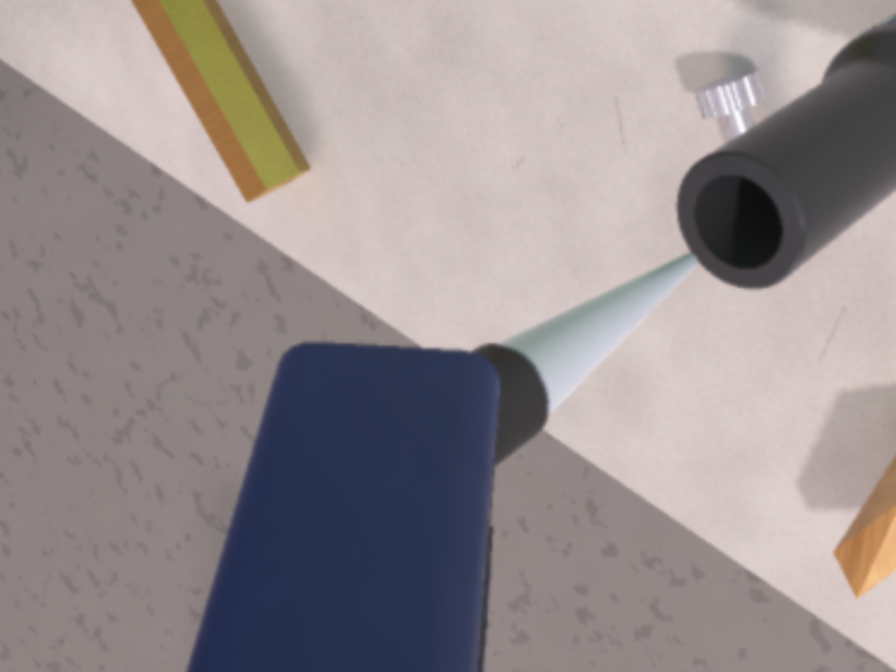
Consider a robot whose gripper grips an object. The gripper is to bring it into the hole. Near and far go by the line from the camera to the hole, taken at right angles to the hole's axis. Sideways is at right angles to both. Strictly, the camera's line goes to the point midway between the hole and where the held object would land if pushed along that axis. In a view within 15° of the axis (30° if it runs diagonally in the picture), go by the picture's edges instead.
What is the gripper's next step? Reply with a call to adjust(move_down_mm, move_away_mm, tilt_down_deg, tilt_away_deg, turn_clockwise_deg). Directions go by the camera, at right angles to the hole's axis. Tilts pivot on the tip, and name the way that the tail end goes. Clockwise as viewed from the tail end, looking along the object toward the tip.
adjust(-0.4, -6.3, 0, 0, 0)
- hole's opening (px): [737, 222]
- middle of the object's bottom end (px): [690, 260]
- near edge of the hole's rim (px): [772, 198]
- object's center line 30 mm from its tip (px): [545, 363]
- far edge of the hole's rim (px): [705, 245]
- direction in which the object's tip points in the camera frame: [0.57, -0.43, 0.70]
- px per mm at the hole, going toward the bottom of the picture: 8.5
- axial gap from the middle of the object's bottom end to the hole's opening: 3.4 mm
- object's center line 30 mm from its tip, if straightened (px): [545, 363]
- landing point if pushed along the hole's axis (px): [704, 249]
